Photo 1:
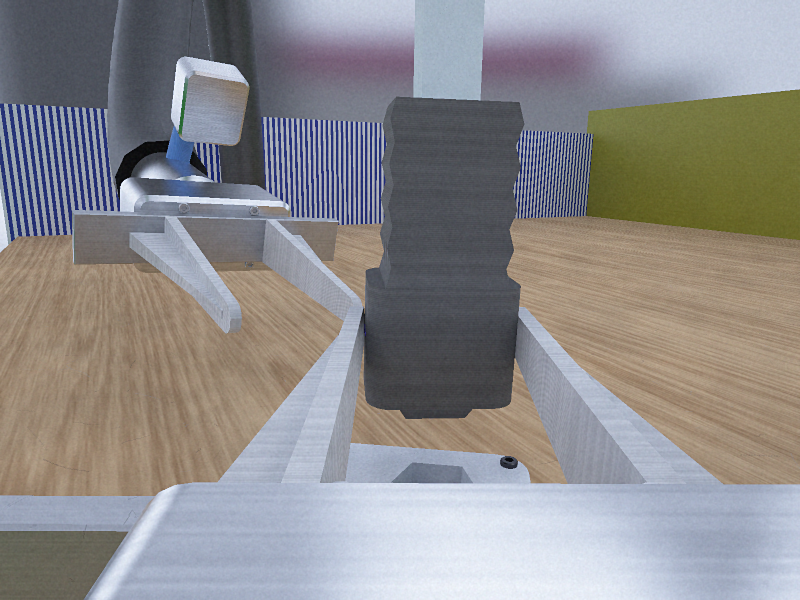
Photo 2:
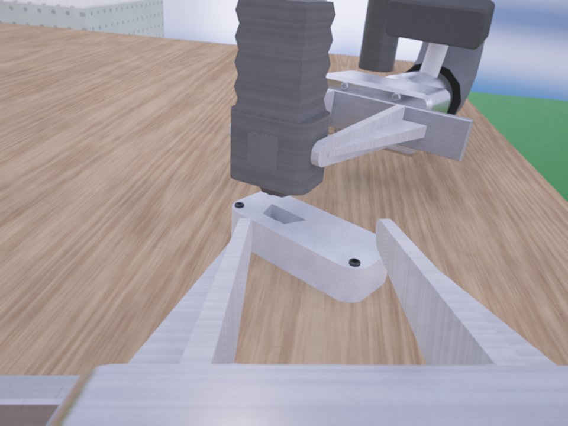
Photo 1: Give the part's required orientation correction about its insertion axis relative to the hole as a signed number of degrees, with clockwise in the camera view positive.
13°

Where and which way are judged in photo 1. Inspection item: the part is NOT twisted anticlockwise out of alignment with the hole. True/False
False

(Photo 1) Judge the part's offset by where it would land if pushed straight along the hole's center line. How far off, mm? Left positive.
1.2 mm

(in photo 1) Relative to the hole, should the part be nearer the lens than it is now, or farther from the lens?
Nearer
